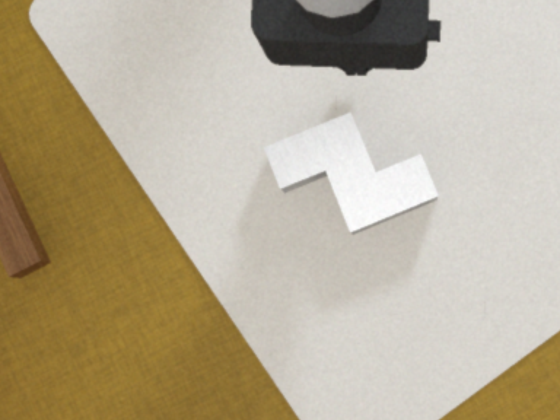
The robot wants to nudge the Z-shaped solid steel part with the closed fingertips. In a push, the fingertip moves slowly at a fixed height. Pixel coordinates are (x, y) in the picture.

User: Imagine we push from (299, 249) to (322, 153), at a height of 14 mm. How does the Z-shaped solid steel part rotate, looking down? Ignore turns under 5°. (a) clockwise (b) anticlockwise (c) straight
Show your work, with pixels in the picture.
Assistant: In the picture, it goes mostly up.
The center of mass is at (351, 174).
The push's line passes left of the center of mass.
Pushing up, left of the center of mass, turns it clockwise.
Answer: a
